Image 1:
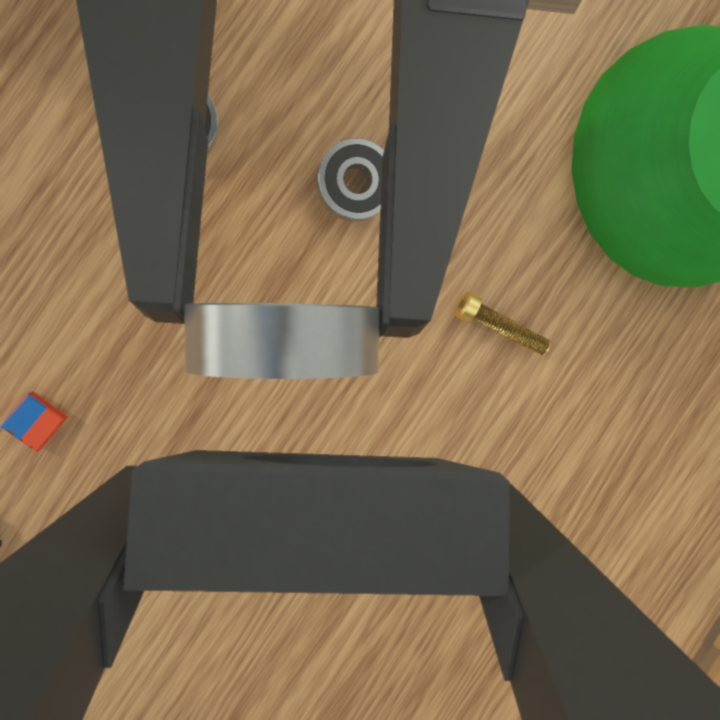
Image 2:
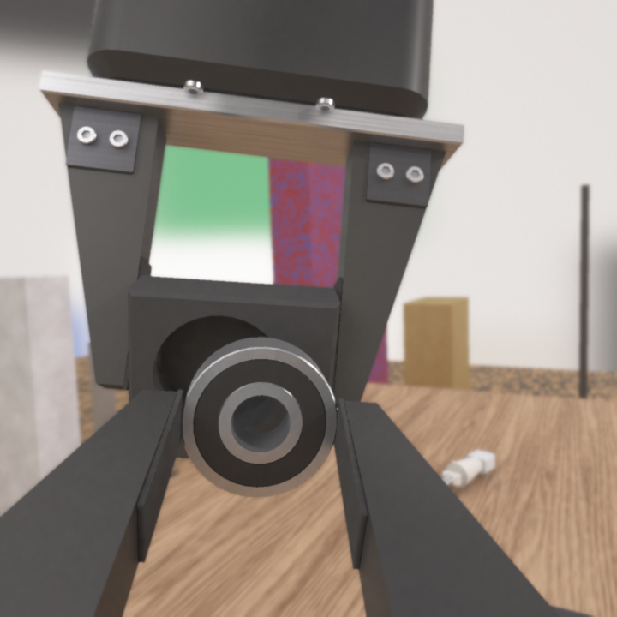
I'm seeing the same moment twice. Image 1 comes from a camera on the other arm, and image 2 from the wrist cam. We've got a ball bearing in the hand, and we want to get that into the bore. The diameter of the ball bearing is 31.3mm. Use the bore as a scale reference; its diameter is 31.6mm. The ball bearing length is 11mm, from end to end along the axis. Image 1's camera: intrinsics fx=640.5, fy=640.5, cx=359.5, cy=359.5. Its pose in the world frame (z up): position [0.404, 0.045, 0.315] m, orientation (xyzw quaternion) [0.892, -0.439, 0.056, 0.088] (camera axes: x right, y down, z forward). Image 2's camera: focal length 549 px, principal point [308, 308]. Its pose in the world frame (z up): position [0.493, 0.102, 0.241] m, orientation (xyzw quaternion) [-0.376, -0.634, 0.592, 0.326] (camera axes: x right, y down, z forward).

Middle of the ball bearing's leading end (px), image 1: [283, 370]
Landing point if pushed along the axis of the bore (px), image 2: [260, 380]
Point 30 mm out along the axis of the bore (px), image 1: [347, 279]
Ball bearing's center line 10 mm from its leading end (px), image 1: [283, 309]
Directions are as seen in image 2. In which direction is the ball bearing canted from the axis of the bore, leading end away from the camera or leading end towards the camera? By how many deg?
Away, 9 deg
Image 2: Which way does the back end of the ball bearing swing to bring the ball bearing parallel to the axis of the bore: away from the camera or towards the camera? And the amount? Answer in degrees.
Away, 9 deg
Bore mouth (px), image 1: [340, 460]
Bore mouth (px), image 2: [219, 377]
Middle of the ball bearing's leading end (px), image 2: [259, 407]
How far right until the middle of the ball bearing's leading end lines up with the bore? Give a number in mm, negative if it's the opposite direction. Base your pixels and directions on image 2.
-10.0
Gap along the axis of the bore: 14.3 mm
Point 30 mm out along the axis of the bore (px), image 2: [205, 442]
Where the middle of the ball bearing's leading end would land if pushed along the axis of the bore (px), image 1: [278, 458]
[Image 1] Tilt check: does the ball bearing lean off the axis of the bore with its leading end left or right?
Right
